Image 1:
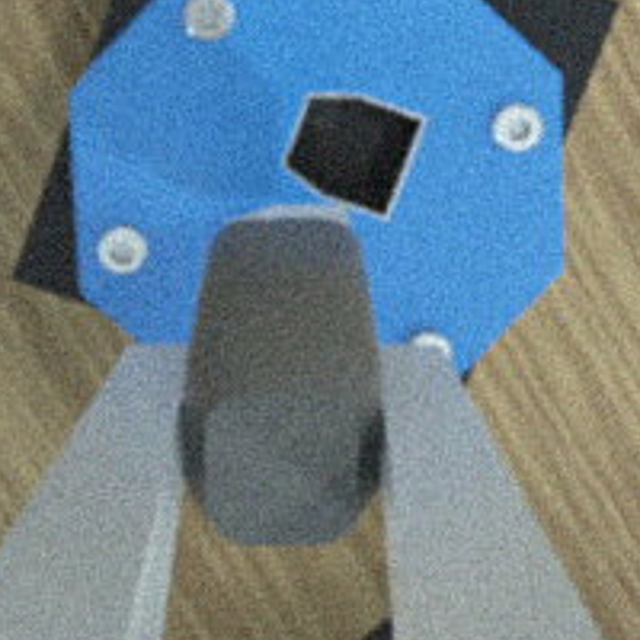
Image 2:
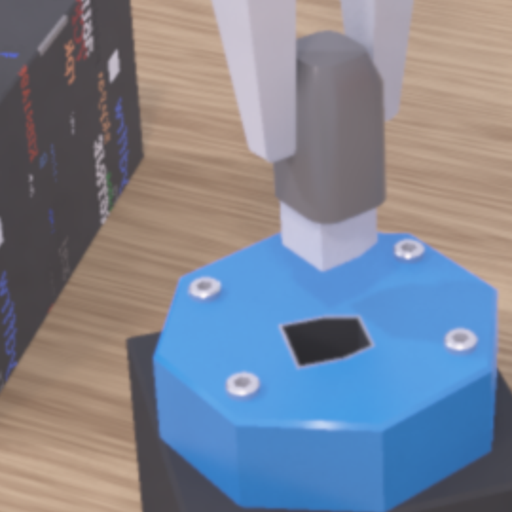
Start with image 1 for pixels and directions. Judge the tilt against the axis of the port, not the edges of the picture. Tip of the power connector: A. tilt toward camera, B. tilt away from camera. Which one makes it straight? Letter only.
B

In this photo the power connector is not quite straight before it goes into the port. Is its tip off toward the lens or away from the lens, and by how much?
Toward the lens, 2°

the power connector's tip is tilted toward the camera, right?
yes

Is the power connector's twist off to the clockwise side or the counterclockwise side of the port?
counterclockwise

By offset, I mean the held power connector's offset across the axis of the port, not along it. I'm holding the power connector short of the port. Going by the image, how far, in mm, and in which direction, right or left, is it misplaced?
9.3 mm, left

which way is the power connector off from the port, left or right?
left

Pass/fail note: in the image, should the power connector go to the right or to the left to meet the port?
To the right

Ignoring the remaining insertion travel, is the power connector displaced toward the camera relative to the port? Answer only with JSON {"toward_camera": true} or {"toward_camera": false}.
{"toward_camera": false}

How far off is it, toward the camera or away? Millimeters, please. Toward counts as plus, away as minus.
-8.2 mm
